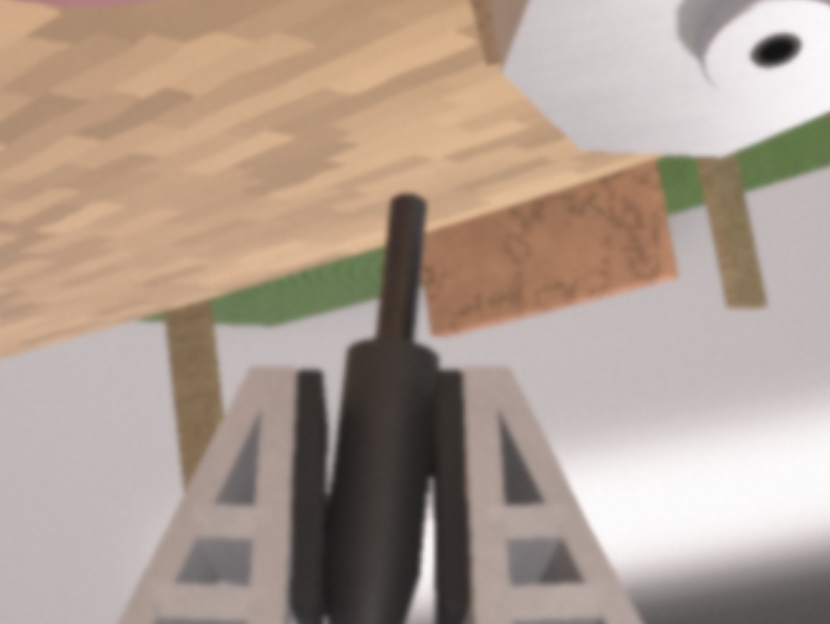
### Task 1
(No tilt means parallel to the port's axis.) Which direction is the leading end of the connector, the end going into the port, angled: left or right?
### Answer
right

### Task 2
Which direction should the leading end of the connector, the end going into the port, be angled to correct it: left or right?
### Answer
left

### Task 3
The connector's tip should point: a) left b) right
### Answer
a

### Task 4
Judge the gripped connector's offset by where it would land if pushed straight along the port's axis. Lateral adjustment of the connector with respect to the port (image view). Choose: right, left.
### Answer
Right

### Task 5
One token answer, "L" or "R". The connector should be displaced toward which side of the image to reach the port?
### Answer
R

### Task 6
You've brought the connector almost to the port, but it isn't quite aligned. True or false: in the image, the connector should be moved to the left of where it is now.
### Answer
False
